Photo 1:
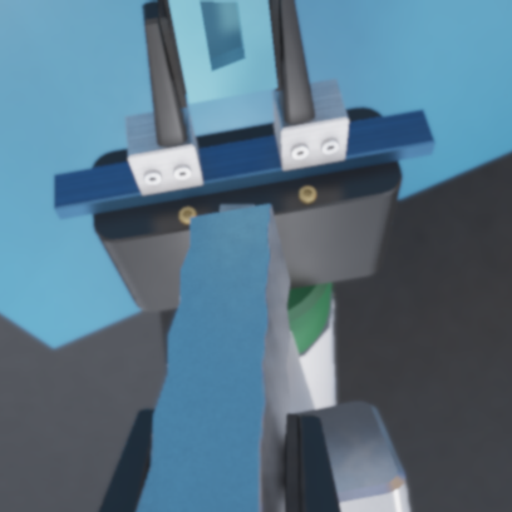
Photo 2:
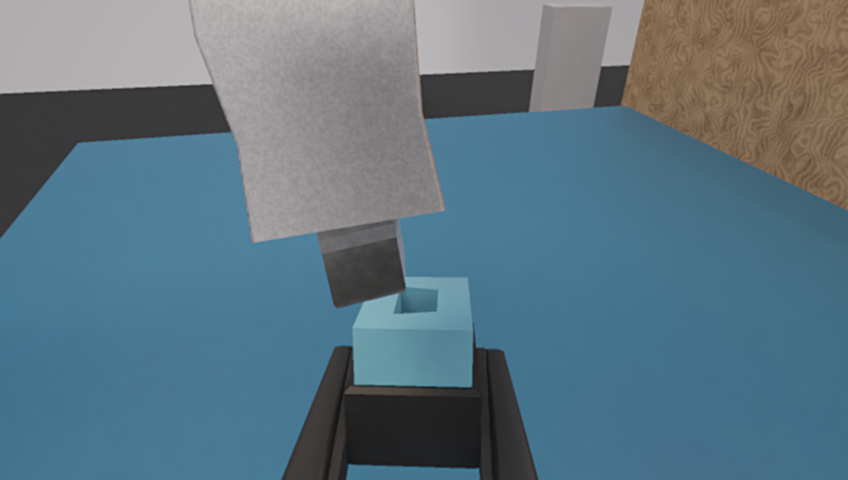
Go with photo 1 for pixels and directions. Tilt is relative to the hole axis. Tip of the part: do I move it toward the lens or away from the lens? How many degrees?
Away from the lens, 4°

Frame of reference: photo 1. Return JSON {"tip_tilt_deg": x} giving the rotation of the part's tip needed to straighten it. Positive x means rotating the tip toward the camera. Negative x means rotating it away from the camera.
{"tip_tilt_deg": -4}

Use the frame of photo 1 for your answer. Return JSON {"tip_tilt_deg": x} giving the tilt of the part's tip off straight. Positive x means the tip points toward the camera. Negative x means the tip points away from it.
{"tip_tilt_deg": 4}

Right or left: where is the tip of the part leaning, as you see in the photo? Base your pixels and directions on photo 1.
right

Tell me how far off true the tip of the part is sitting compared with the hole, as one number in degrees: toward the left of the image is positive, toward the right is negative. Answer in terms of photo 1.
-9°

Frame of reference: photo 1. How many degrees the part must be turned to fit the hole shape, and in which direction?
5° clockwise

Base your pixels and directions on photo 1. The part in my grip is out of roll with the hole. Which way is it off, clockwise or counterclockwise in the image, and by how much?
Counterclockwise, by 5°.

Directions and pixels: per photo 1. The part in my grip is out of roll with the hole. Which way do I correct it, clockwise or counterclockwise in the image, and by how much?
Clockwise, by 5°.

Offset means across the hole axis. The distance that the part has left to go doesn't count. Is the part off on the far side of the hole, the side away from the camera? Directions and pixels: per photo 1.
Yes

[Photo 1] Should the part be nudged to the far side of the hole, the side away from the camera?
No

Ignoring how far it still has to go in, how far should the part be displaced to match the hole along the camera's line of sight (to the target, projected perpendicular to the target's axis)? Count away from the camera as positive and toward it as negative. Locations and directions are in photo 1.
-34.0 mm
